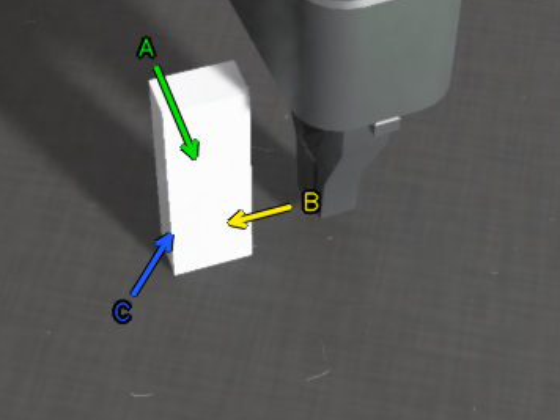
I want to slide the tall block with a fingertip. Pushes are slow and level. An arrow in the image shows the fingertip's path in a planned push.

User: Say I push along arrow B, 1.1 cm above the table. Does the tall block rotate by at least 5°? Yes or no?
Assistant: No
